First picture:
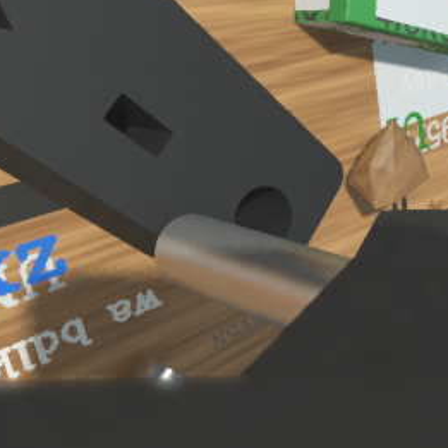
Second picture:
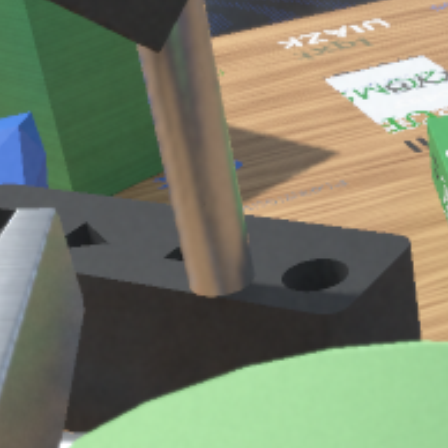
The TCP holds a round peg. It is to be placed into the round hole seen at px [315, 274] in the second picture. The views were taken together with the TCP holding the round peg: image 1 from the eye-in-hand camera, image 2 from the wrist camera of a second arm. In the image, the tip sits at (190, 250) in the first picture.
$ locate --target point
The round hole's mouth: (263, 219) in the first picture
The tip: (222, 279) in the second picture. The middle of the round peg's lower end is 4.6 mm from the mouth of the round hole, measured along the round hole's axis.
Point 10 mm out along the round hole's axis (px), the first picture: (291, 227)
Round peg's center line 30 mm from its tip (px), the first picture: (282, 282)
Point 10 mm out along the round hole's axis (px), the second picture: (309, 236)
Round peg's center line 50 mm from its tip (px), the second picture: (180, 70)
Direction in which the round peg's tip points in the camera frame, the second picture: [0.11, 0.88, 0.47]
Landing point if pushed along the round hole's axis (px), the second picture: (225, 297)
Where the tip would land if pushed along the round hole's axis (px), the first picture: (178, 246)
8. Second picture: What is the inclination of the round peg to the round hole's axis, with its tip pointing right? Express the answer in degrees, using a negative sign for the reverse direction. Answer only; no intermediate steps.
0
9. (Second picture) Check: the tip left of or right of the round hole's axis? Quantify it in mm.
Left, 21 mm
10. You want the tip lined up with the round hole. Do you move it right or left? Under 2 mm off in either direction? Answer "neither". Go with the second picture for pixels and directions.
Right
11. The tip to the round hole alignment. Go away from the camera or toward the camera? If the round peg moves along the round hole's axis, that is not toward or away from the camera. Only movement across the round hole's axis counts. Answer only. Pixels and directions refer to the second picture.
Away
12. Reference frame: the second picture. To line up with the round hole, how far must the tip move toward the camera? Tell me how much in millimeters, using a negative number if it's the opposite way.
-3
